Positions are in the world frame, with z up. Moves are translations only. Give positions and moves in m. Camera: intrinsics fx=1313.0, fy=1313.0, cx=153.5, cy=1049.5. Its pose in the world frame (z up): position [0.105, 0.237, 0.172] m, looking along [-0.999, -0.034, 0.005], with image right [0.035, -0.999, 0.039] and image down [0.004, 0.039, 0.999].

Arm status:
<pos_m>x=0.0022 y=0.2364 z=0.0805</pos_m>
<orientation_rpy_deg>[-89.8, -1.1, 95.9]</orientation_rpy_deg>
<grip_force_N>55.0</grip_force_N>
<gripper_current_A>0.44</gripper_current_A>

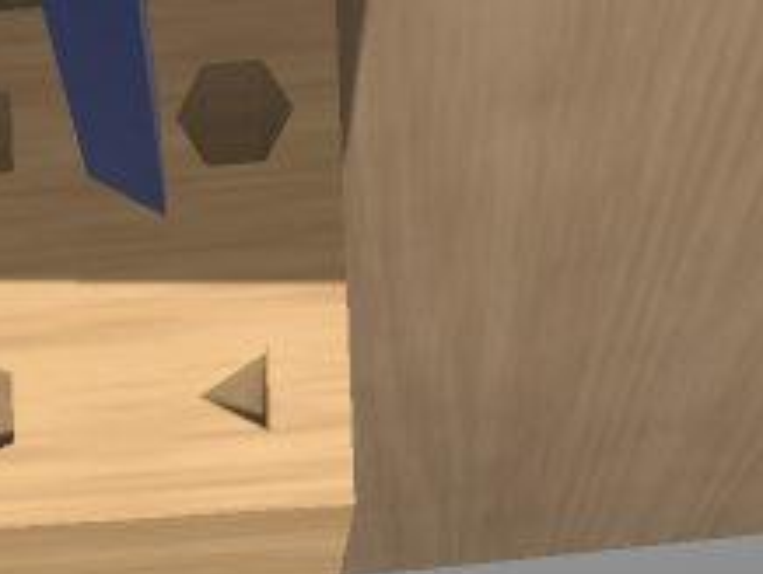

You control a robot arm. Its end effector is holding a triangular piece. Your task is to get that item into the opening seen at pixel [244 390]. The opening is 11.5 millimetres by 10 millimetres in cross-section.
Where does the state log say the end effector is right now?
x=0.0022 y=0.2364 z=0.0805
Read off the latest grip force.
55.0 N
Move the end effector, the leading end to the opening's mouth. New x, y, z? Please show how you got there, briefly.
Now at x=0.0022 y=0.2364 z=0.0805
Move by x=-0.0358 y=-0.0163 z=0.0092
x: 0.0022 - 0.0358 = -0.0336
y: 0.2364 - 0.0163 = 0.2201
z: 0.0805 + 0.0092 = 0.0897
Final answer: x=-0.0336 y=0.2201 z=0.0897
